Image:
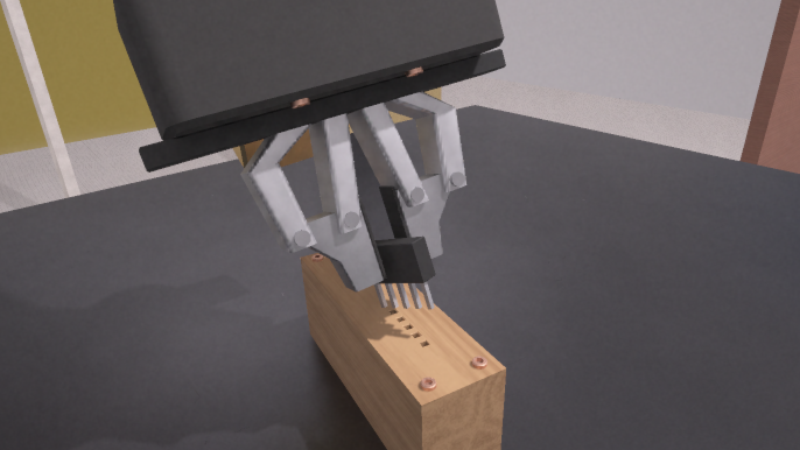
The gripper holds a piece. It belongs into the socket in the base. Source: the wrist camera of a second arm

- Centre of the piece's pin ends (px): (407, 307)
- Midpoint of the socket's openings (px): (408, 326)
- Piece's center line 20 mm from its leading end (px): (388, 249)
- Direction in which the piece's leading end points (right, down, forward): [0.29, 0.93, 0.21]
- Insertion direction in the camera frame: [0.02, 0.90, 0.44]
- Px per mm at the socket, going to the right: 3.1
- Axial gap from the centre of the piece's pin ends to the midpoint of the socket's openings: 7.3 mm
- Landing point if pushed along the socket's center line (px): (407, 326)
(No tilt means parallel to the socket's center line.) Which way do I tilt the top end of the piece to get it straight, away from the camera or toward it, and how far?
Toward the camera, 13 degrees
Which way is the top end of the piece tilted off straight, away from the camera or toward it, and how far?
Away from the camera, 13 degrees
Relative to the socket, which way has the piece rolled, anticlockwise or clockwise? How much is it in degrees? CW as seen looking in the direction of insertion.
Anticlockwise, 23 deg
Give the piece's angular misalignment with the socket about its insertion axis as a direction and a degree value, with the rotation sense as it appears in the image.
anticlockwise 23 deg
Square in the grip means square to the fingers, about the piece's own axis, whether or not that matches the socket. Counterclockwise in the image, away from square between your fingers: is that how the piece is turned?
Yes
